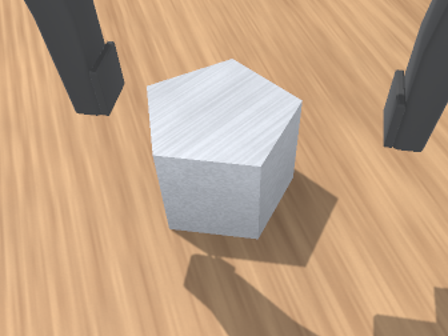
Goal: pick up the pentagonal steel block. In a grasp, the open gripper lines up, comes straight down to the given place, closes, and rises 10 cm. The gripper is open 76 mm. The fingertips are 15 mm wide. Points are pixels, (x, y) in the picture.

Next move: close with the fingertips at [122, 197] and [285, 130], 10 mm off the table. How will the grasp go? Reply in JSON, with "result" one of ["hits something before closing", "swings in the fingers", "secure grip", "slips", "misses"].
{"result": "secure grip"}
